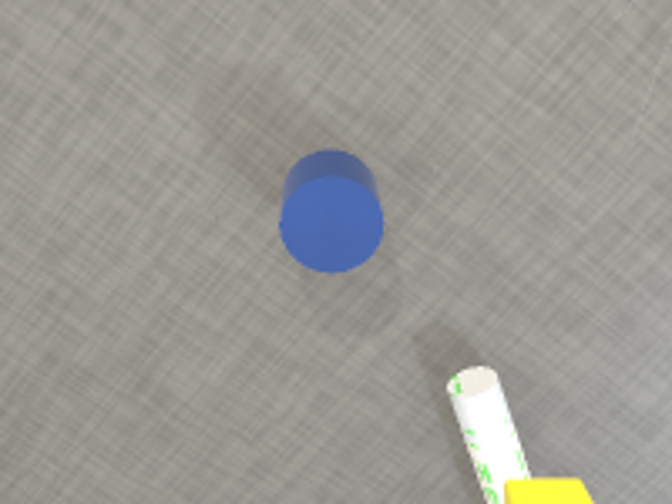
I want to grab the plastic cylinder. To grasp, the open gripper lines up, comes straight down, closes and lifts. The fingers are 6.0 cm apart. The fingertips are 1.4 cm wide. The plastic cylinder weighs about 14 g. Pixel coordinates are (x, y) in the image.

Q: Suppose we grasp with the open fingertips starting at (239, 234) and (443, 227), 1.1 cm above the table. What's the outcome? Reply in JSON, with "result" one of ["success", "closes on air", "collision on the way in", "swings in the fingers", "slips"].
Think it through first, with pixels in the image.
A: Way in: clear.
The fingers overlap it by 1.3 cm from their tips.
Width at the pads: 2.8 cm
Once gripped, the pads press on it about 5° from head-on.
Weight: about 14 g
Center of mass: (330, 209), 0.8 cm horizontally from the middle of where it's gripped
The pads can hold that.
Answer: {"result": "success"}
